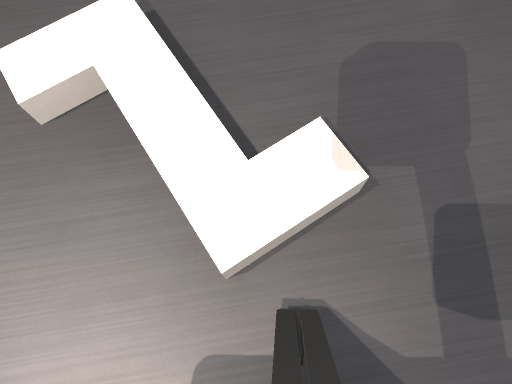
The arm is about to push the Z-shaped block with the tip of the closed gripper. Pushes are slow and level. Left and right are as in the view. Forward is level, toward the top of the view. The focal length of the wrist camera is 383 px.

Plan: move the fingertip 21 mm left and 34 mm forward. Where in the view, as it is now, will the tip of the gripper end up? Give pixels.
(234, 214)

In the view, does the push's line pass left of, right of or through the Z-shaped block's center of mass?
Through it

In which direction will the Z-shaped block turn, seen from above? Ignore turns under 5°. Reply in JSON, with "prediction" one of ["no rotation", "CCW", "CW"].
{"prediction": "no rotation"}

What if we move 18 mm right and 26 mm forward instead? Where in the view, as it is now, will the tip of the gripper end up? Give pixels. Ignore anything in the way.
(345, 234)
